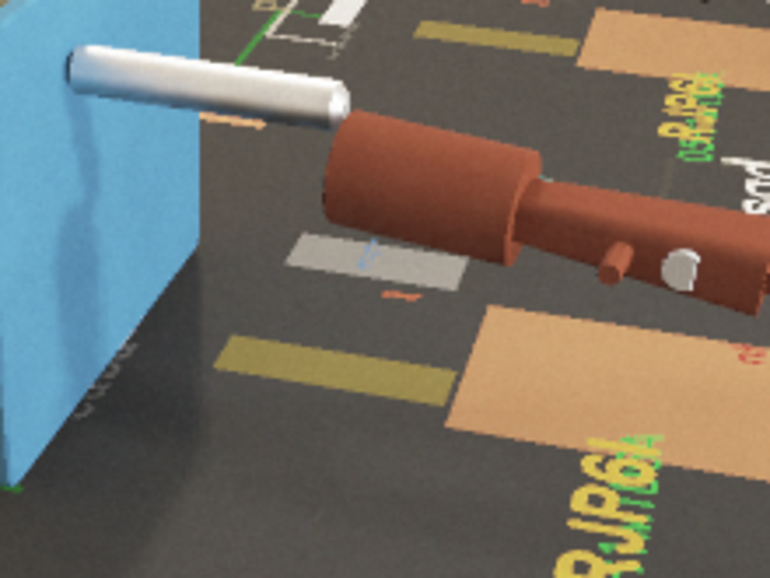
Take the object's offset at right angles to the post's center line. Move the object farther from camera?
Yes
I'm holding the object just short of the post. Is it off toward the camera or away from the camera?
It's off toward the camera.
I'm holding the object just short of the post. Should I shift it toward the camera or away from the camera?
I should shift it away from the camera.
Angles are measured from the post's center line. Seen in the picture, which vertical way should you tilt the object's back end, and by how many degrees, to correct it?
Up, 4°
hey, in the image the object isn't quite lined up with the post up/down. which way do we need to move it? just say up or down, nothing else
up
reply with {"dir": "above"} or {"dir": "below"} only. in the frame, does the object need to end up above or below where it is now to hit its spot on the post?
{"dir": "above"}
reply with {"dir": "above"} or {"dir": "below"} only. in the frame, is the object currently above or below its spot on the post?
{"dir": "below"}
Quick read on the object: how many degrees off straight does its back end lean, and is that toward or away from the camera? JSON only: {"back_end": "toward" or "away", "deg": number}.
{"back_end": "toward", "deg": 4}
